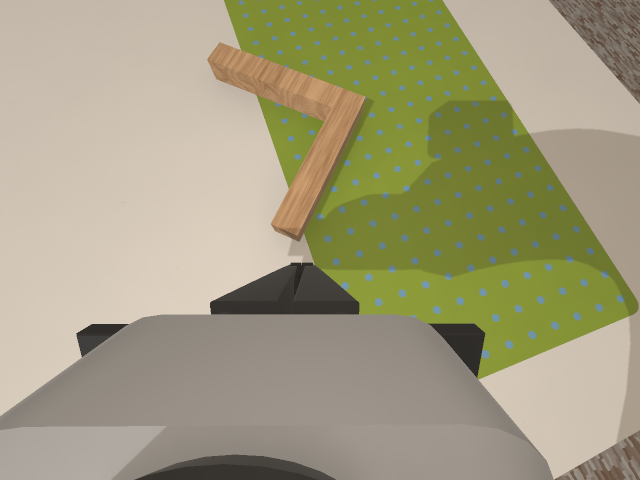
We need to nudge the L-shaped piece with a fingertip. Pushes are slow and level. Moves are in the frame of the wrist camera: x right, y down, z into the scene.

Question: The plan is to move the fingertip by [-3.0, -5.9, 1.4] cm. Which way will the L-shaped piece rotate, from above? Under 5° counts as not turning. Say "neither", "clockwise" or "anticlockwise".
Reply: clockwise
